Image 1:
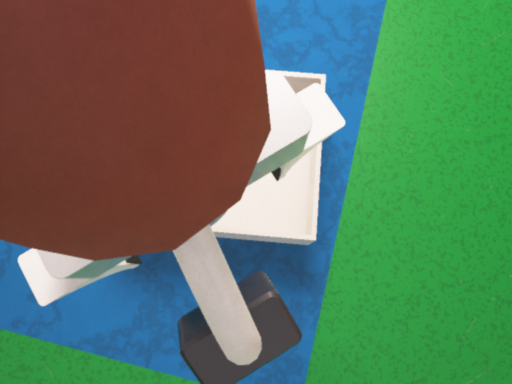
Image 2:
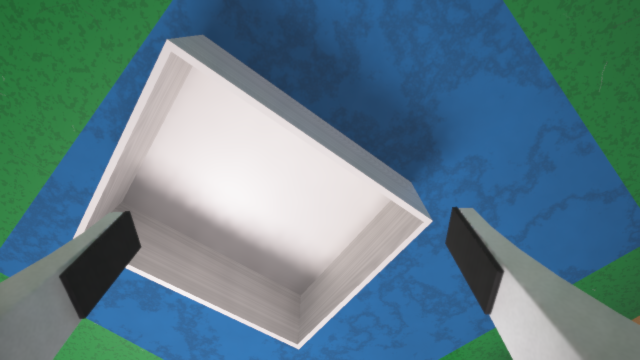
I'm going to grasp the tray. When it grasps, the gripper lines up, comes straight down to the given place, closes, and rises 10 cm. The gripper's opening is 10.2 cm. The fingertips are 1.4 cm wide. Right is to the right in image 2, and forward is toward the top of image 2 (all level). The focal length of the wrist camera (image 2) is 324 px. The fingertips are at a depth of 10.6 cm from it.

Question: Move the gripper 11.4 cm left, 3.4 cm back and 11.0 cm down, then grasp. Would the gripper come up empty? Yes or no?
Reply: No

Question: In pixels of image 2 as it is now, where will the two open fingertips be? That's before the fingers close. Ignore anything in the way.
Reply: (64, 176) and (214, 174)
